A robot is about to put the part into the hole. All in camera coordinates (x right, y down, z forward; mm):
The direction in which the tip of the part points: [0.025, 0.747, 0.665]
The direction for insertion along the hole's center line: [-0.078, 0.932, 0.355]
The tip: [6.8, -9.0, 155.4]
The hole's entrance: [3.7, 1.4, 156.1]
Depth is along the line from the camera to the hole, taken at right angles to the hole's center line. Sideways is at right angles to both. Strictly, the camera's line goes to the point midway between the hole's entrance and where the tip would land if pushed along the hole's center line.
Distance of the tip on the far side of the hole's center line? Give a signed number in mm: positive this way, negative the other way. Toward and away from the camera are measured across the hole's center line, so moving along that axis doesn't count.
3.2
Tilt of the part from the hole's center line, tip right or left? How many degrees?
4° right
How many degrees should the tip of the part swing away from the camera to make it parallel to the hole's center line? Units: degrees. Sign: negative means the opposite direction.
-21
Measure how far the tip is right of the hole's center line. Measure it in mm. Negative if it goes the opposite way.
2.1
